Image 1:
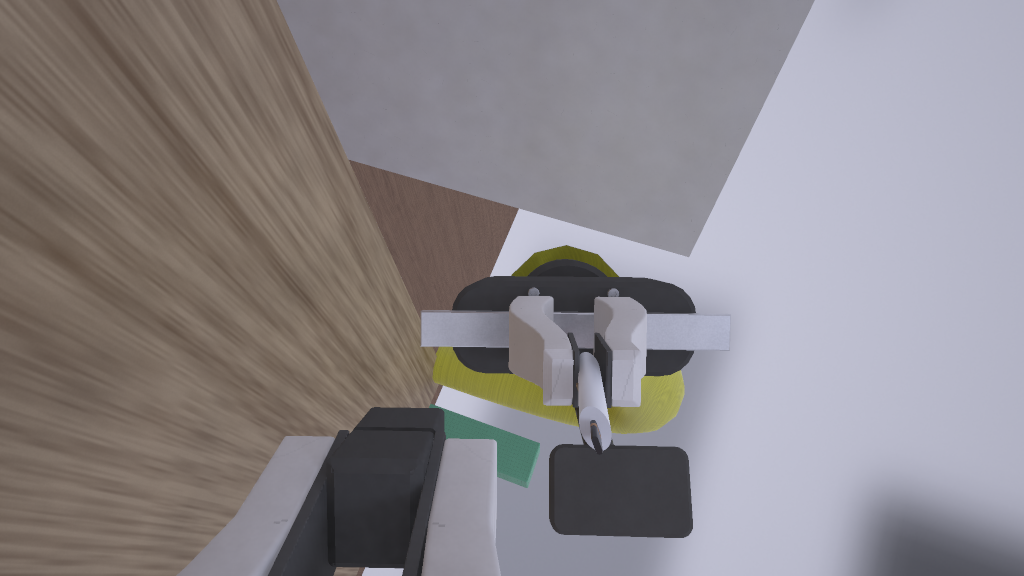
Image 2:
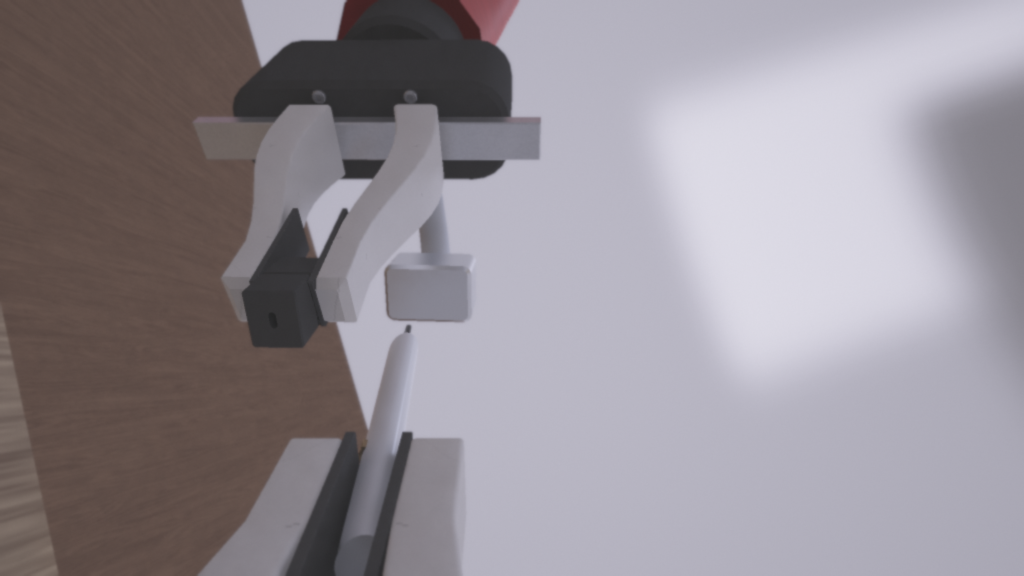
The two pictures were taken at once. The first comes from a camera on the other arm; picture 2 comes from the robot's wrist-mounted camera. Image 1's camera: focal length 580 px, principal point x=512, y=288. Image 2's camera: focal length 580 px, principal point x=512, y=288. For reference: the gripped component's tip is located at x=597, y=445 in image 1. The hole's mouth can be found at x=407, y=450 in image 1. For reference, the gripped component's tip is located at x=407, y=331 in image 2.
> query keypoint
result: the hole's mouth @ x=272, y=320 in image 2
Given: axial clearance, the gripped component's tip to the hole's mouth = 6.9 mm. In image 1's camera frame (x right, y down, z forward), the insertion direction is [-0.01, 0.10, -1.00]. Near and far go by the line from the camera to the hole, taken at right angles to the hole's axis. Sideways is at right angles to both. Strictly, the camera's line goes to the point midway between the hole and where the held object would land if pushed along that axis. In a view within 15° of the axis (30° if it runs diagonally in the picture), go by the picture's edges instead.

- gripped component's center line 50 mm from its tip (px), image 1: x=590, y=378
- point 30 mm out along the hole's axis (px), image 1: x=432, y=400
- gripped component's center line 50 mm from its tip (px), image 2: x=374, y=490
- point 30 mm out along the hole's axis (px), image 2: x=209, y=391
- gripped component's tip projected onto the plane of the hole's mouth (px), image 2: x=412, y=317
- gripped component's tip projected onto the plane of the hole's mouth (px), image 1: x=602, y=460
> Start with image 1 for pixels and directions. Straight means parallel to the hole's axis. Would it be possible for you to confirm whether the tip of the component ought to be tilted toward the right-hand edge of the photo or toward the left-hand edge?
It ought to be tilted toward the right-hand edge.
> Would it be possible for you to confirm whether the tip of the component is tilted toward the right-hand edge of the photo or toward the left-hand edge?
It is tilted toward the left-hand edge.
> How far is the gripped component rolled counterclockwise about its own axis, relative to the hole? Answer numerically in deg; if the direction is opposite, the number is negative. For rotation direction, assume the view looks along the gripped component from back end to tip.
-22
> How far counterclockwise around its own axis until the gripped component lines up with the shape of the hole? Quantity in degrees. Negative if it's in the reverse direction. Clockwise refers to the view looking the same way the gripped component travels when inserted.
22
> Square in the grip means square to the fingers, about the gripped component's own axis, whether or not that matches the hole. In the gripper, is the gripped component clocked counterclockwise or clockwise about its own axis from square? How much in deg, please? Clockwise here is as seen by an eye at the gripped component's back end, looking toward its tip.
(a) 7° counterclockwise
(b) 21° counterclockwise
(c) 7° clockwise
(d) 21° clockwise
d
